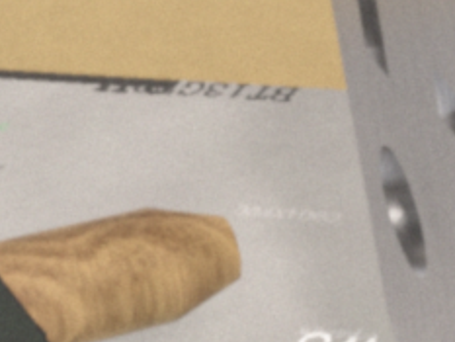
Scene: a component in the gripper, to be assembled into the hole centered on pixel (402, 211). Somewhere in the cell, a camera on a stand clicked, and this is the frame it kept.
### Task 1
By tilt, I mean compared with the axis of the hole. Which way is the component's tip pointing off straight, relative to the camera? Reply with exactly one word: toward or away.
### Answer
away
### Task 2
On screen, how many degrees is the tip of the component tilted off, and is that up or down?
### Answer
2°, down
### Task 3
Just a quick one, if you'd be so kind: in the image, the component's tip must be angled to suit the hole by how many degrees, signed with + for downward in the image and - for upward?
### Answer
-2°
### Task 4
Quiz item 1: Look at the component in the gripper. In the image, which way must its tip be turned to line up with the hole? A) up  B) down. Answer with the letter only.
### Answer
A
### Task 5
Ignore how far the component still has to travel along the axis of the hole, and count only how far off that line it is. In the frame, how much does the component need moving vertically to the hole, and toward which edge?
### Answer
1.8 mm, toward the bottom edge
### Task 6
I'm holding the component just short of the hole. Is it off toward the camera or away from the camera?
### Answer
It's off away from the camera.
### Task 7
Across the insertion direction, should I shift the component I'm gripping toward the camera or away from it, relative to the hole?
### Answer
I should shift it toward the camera.
